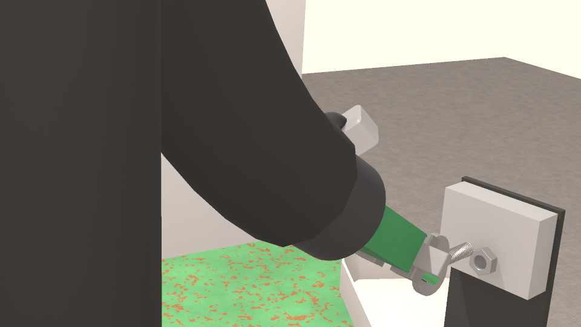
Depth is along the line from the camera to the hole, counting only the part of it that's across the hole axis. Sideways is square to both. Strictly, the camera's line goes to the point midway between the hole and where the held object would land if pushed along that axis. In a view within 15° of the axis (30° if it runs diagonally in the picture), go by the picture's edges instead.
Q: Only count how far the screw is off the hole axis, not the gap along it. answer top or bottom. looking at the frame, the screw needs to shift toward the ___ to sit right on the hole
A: bottom
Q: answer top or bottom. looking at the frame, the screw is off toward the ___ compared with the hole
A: top
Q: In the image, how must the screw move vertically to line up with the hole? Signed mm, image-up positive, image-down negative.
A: -12 mm
